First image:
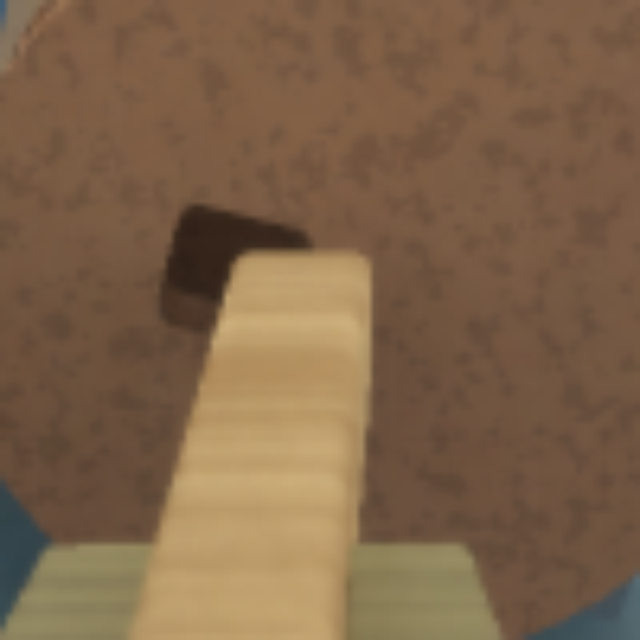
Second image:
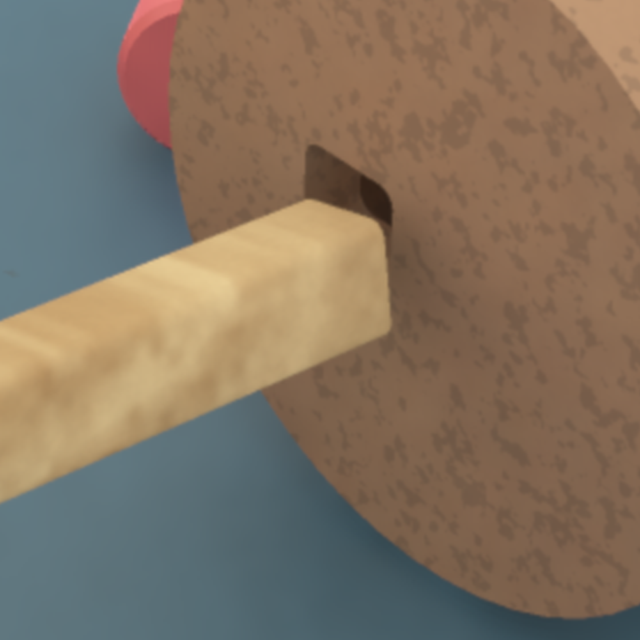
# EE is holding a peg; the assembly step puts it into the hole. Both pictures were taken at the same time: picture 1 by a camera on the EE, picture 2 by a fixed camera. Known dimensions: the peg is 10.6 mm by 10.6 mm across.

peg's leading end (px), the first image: [302, 317]
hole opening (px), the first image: [233, 278]
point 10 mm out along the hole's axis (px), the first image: [223, 330]
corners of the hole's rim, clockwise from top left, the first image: [182, 199], [317, 233], [283, 354], [151, 322]
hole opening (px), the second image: [347, 216]
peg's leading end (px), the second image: [345, 267]
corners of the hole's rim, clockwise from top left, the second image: [305, 136], [393, 193], [388, 294], [302, 237]
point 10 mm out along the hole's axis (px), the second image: [263, 262]
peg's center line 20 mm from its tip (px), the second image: [165, 342]
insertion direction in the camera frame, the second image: [0.72, -0.47, 0.51]
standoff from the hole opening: 5.8 mm
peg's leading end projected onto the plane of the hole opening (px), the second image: [393, 239]
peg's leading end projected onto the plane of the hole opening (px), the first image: [306, 287]
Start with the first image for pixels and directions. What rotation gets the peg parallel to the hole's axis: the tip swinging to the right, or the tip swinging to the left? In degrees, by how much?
1 degree left
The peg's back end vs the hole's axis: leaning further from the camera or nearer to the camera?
nearer
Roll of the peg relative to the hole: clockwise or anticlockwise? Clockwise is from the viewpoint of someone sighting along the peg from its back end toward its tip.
anticlockwise
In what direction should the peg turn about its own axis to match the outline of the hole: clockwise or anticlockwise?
clockwise
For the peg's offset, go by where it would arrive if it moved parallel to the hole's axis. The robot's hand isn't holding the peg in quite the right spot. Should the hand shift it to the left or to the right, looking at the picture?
It should shift it to the left.
